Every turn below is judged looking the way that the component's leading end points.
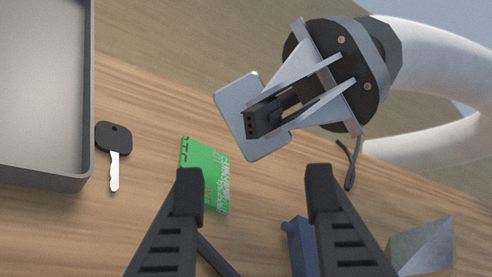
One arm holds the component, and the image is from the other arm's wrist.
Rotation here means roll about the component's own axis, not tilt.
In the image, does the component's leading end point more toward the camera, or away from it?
toward
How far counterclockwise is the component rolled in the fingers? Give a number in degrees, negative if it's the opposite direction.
25
